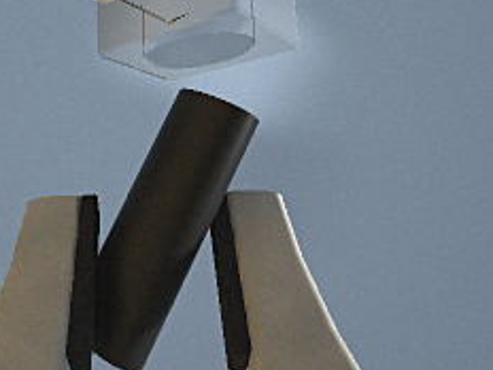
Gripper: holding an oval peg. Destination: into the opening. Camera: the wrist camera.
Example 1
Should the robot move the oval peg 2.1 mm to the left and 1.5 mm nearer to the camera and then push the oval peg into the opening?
No. Tilt the oval peg's rear end 29 degrees to the right and 5 degrees nearer to the camera, pivoting on its tip. Roll it 22 degrees clockwise, as seen from its rear end. Then make that move, and slide it straight in.

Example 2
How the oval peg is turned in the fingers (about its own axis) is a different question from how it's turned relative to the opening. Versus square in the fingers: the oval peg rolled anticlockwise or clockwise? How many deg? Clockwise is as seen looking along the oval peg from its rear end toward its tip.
Clockwise, 27 degrees

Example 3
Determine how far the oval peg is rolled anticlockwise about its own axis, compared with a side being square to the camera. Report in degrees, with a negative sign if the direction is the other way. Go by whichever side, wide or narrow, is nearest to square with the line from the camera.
-31
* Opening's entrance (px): (197, 52)
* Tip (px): (217, 105)
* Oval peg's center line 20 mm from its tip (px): (146, 252)
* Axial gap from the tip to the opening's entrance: 6.8 mm
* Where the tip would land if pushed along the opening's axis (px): (214, 54)
